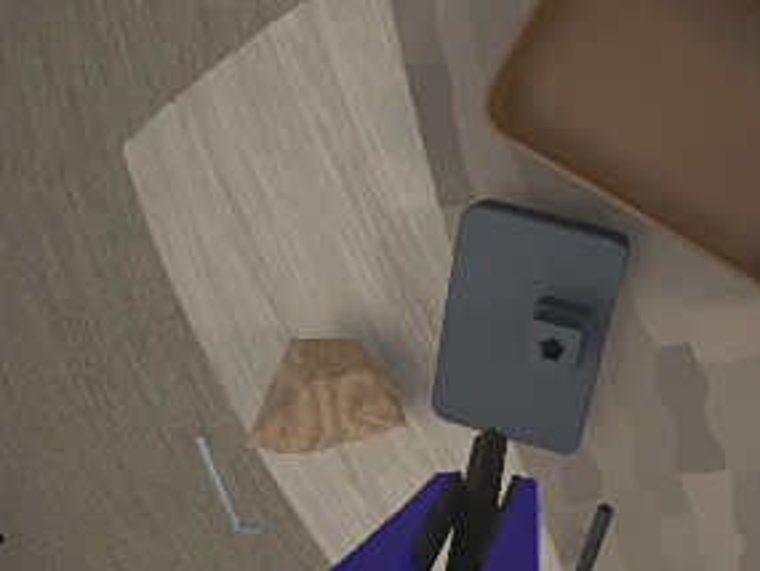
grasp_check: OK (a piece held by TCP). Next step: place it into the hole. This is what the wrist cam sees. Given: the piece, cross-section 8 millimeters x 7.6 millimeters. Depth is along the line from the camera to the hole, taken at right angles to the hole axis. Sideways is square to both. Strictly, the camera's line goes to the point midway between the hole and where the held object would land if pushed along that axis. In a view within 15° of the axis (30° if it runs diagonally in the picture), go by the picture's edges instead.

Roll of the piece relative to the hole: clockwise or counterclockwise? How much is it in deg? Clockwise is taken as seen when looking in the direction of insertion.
Unclear from this view: somewhere between 10° clockwise and 21° counterclockwise. A closer look or another angle would help.
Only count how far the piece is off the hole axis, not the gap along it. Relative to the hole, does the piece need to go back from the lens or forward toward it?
Back from the lens, 10.6 mm.
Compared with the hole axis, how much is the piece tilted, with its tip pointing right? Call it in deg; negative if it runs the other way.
-9
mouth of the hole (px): [551, 350]
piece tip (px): [491, 442]
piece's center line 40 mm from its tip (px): [470, 563]
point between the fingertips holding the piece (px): [489, 487]
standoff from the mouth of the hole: 86.1 mm
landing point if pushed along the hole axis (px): [557, 322]
